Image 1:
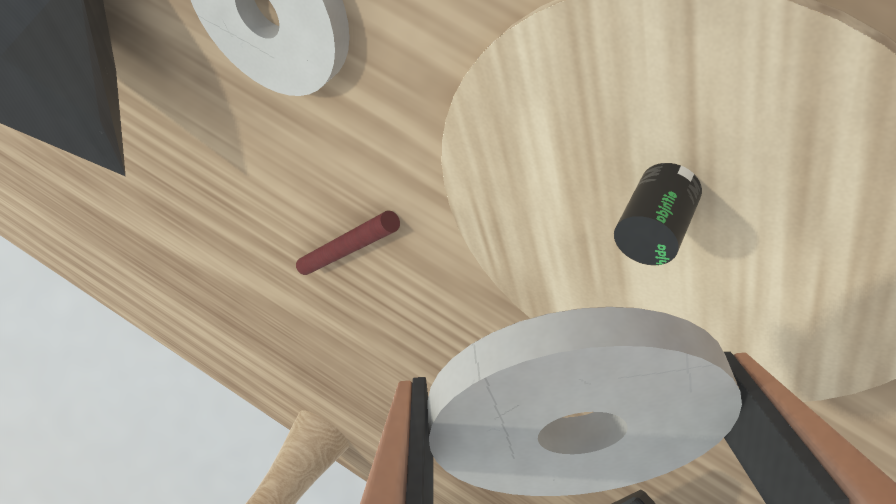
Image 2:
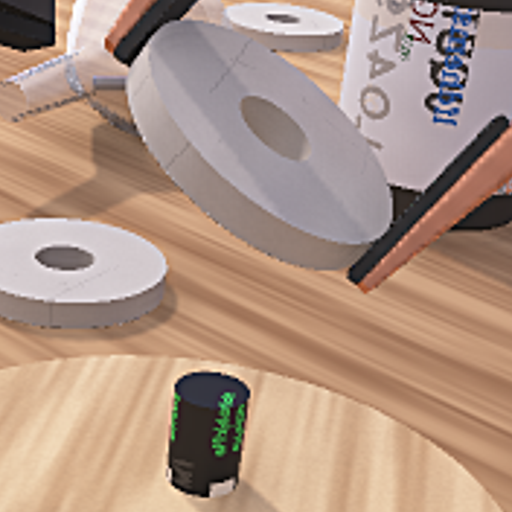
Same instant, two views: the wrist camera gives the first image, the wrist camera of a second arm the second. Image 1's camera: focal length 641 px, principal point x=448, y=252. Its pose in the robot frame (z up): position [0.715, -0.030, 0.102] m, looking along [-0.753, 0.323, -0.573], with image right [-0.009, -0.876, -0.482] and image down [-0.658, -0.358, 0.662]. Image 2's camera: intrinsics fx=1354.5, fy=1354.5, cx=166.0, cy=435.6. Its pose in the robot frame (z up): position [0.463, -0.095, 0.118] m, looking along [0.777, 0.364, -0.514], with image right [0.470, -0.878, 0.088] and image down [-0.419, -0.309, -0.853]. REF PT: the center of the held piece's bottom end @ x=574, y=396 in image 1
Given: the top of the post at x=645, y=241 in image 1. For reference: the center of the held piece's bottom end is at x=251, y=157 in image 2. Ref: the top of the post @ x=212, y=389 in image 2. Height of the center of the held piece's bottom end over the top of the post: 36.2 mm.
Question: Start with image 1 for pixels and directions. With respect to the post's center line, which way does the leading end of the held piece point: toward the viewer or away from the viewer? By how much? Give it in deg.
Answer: 5° away

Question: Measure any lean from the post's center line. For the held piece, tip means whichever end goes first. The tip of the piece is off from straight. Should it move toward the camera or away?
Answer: toward

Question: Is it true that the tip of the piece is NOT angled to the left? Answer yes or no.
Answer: no

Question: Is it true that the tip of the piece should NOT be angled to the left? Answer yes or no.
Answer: yes

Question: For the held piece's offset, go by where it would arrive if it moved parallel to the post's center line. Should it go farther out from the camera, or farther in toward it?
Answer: Farther out from the camera, 2.8 mm.

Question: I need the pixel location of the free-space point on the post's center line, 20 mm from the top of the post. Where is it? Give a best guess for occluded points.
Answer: x=607, y=323

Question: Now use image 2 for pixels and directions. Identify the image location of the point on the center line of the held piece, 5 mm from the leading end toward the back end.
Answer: x=272, y=132

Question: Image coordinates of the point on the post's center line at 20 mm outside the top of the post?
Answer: x=227, y=269

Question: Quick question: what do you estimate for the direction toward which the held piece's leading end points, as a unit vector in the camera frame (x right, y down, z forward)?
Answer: [-0.55, 0.57, 0.61]

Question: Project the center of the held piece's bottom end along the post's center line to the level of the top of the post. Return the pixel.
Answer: x=222, y=383

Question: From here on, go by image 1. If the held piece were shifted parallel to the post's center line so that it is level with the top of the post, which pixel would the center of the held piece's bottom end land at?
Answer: x=651, y=231

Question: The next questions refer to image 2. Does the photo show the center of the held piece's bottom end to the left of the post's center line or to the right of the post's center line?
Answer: Right

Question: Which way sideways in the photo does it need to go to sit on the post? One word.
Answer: left

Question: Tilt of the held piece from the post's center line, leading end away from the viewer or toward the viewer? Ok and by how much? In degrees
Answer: 12° away
